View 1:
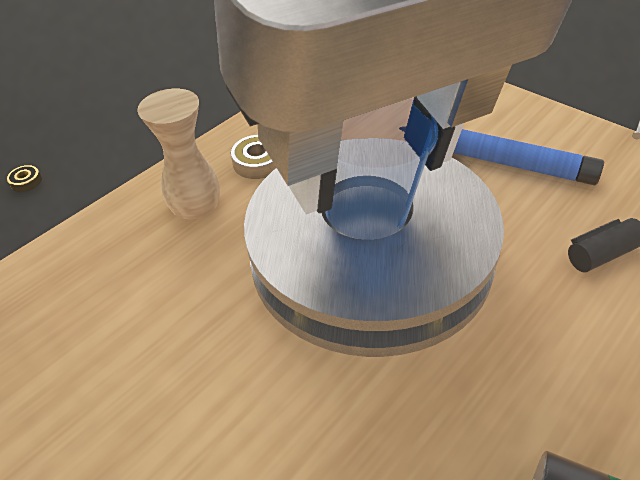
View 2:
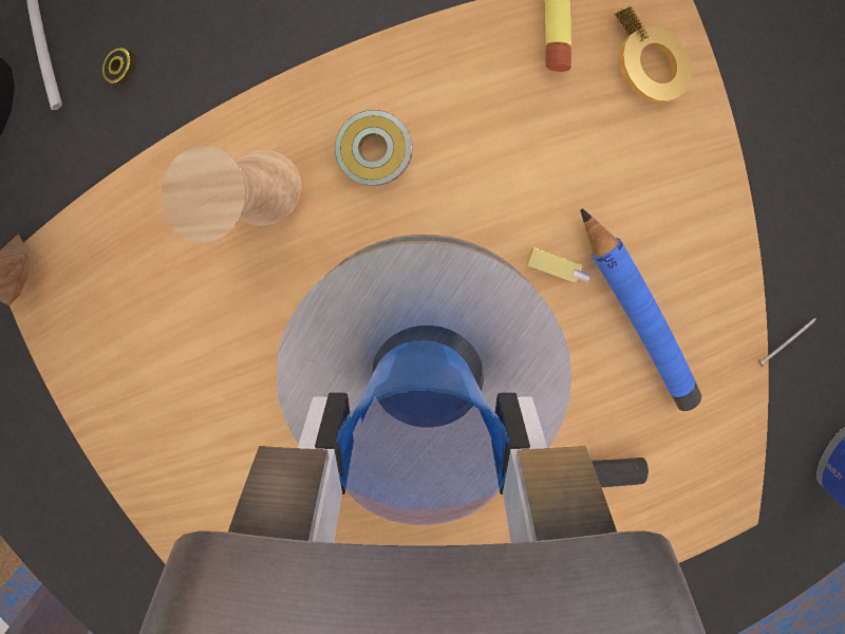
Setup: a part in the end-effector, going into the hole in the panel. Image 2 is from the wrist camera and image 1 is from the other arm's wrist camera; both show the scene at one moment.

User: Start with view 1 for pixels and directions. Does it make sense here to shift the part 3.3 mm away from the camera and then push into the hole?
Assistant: No. Swing the part's tail end 2° left, pivoting on its leading end. Then make that move, and slide it straight in.
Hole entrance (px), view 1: [366, 205]
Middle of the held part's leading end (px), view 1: [366, 208]
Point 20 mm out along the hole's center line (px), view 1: [367, 175]
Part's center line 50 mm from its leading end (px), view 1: [372, 127]
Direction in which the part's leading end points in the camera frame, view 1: [0.00, 0.66, 0.75]
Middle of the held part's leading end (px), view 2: [422, 386]
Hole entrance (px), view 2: [427, 379]
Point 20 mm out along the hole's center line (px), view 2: [426, 402]
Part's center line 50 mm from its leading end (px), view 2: [422, 463]
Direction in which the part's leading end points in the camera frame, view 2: [0.00, -0.34, 0.94]
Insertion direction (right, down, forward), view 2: [0.02, -0.30, 0.95]
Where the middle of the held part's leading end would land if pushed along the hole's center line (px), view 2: [422, 385]
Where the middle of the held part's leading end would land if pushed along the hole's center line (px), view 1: [366, 210]
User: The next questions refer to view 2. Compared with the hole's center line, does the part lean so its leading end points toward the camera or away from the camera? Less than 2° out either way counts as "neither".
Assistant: Toward
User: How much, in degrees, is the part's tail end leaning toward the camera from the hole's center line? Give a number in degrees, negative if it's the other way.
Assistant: -3
